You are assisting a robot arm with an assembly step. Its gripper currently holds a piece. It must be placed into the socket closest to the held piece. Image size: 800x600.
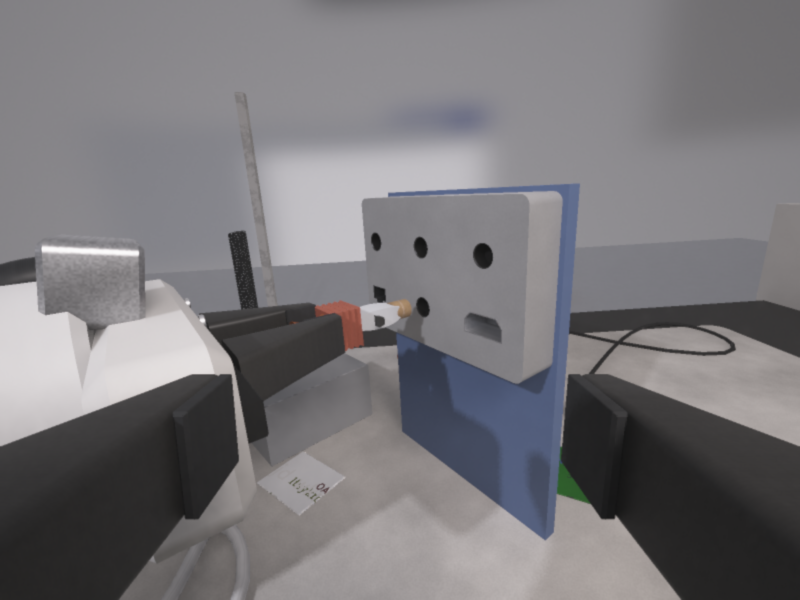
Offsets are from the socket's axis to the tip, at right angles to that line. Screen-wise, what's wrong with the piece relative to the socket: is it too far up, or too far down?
It's too far up on the screen.
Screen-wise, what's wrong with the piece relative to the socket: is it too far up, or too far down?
It's too far up on the screen.
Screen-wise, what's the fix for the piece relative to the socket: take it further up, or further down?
Take it further down on the screen.
